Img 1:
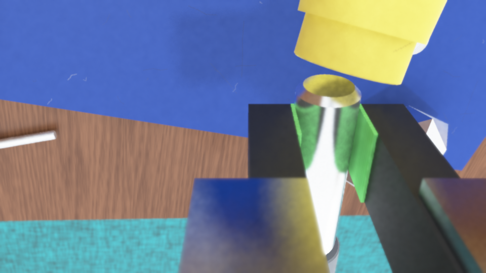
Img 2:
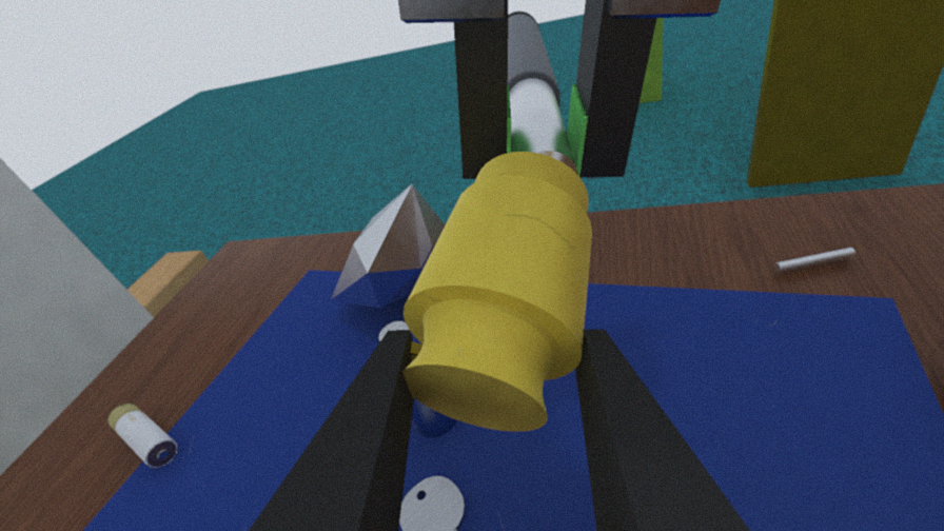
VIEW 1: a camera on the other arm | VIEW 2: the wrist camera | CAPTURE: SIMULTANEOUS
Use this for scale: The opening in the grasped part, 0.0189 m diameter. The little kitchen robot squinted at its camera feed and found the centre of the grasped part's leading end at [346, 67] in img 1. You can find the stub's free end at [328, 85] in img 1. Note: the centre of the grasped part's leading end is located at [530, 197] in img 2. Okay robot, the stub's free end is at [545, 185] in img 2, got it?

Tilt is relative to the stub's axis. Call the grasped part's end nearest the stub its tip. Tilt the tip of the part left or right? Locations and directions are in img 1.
Right

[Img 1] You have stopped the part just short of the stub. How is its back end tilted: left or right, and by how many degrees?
Right, 10°

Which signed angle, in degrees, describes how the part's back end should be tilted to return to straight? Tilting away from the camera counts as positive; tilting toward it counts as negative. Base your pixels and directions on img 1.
-17°

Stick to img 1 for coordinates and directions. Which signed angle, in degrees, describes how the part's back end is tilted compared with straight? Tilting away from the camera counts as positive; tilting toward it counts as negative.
+17°

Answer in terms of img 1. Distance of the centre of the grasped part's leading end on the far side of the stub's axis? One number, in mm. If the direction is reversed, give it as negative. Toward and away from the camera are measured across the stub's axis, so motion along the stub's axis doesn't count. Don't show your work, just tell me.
1.4

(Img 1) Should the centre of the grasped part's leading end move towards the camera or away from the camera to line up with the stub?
towards

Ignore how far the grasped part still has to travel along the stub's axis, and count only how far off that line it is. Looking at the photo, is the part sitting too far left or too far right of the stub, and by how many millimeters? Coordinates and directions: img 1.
Too far right, 4.0 mm

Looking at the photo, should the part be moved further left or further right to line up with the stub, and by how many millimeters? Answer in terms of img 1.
Further left, 4.0 mm
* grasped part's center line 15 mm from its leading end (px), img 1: [365, 12]
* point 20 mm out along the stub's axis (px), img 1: [338, 13]
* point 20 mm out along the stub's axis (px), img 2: [552, 228]
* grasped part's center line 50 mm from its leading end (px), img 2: [480, 371]
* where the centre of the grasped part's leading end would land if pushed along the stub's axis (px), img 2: [529, 187]
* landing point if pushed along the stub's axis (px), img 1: [343, 84]

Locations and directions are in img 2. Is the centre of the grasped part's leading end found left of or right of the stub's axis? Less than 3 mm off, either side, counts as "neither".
left

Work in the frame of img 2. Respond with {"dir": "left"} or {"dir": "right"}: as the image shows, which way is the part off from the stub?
{"dir": "left"}
